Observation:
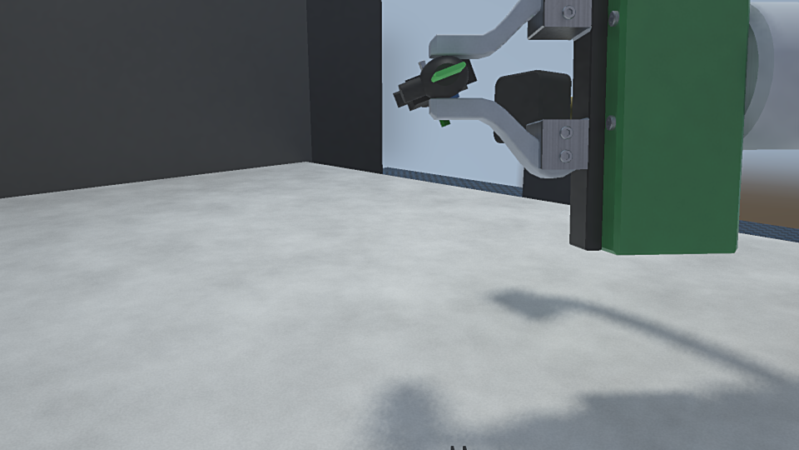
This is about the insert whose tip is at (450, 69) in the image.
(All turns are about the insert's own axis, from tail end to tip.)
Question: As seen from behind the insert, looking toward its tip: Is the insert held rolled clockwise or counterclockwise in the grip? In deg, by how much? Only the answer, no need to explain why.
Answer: clockwise, 20.7 degrees
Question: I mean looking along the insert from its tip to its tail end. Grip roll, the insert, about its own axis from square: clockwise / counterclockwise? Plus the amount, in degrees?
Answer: counterclockwise, 20.7 degrees
